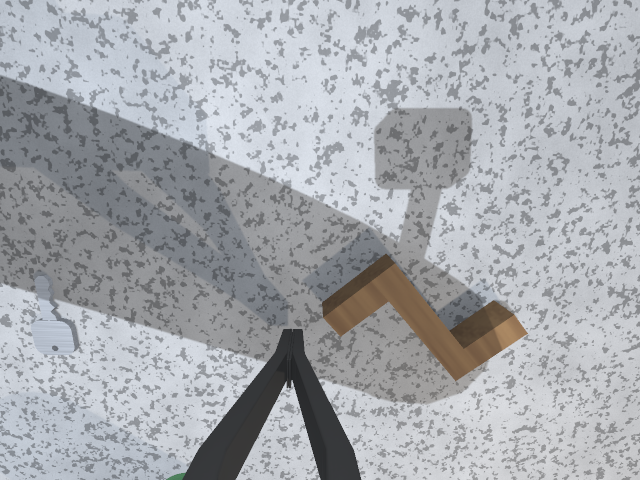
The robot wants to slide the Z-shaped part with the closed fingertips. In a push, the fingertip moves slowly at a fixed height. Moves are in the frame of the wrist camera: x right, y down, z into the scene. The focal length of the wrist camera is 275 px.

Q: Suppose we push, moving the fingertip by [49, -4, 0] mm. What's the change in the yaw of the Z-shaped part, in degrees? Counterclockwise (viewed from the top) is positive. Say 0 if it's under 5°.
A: 0

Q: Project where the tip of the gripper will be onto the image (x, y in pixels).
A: [373, 335]

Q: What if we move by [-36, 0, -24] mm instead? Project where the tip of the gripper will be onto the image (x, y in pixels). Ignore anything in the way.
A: [218, 358]

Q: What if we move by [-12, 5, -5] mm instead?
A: [270, 352]

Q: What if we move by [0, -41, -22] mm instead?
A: [288, 278]

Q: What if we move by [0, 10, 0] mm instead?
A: [292, 358]

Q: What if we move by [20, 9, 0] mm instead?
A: [325, 355]
